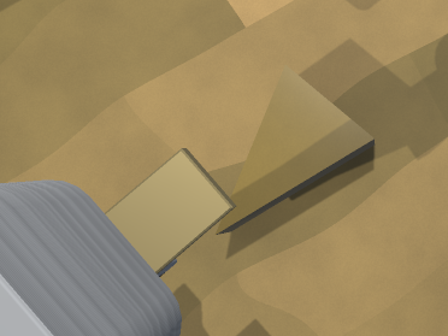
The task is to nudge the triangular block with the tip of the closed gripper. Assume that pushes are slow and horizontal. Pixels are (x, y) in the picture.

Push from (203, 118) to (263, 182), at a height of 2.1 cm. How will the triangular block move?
It slides, and turns counterclockwise by about 30° (seen from above).
